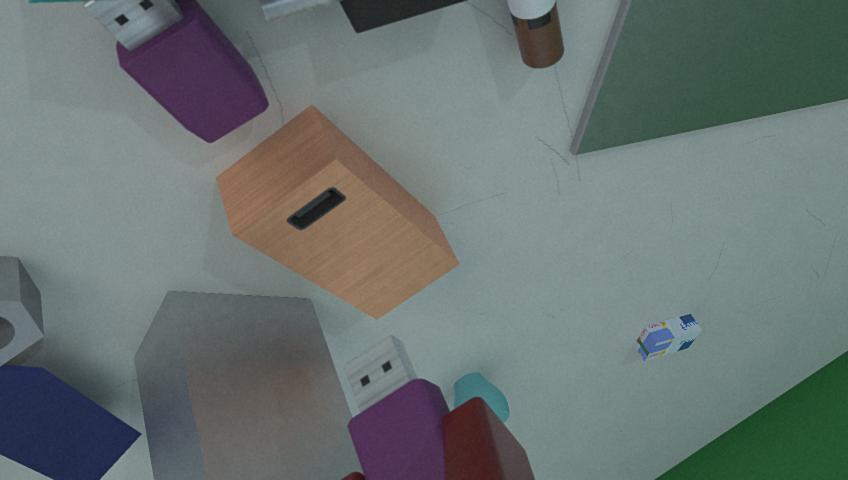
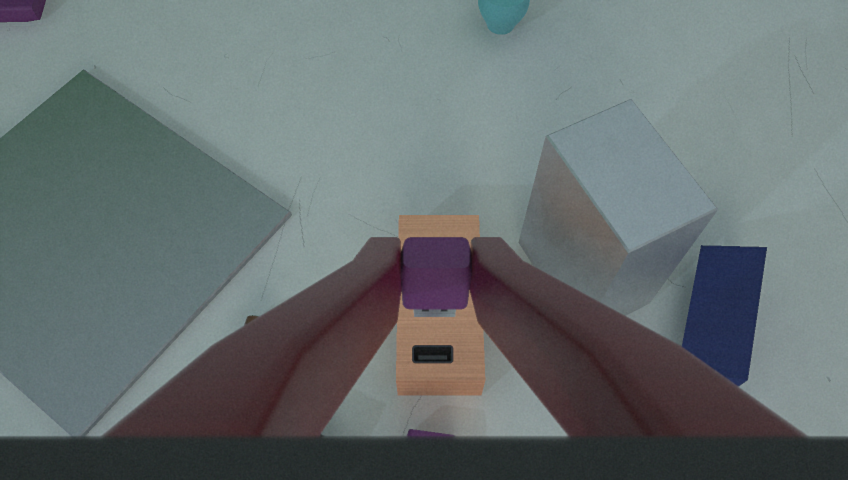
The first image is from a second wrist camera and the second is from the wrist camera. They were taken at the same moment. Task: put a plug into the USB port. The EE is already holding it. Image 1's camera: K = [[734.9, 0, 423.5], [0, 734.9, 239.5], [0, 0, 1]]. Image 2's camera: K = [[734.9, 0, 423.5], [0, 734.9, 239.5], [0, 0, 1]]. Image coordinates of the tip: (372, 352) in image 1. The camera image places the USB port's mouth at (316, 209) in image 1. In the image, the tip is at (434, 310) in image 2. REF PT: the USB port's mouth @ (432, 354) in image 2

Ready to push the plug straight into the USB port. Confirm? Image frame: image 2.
Yes. It's lined up and straight, so slide it straight in.
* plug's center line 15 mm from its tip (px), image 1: (398, 418)
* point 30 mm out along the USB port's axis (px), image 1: (356, 312)
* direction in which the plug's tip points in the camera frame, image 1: [-0.36, -0.74, 0.57]
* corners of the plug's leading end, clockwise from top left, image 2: (413, 302), (454, 302), (455, 317), (413, 317)
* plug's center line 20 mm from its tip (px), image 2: (435, 282)
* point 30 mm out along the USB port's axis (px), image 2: (433, 323)
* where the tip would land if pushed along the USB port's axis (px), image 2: (433, 353)
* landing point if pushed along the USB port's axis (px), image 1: (316, 209)
